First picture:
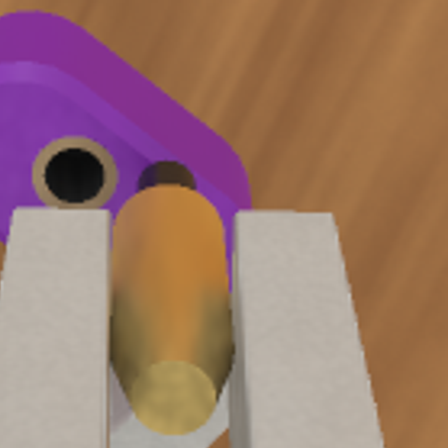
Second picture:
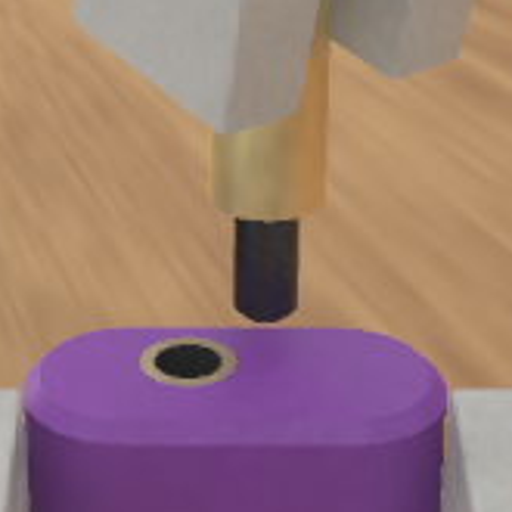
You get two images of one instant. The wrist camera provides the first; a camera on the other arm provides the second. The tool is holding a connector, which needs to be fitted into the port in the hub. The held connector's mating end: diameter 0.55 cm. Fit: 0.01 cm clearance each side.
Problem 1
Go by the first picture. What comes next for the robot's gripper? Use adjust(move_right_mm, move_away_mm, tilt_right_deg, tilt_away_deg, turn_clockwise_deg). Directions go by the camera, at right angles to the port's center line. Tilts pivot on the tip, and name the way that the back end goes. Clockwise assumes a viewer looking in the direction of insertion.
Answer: adjust(-8.6, 0.2, 0, 0, 0)
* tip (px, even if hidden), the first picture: (166, 183)
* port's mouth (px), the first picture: (74, 175)
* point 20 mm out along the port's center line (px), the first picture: (66, 273)
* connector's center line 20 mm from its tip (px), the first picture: (169, 283)
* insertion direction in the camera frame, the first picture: [0.06, -0.33, 0.94]
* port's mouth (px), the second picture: (188, 361)
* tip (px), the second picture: (265, 312)
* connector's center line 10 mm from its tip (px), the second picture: (266, 206)
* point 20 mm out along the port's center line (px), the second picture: (186, 141)
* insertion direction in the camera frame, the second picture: [0.03, 0.91, 0.41]
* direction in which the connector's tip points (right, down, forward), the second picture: [0.03, 0.91, 0.41]
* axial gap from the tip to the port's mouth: 1.6 mm
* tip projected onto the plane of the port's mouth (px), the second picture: (265, 329)
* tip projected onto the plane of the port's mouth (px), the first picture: (166, 176)
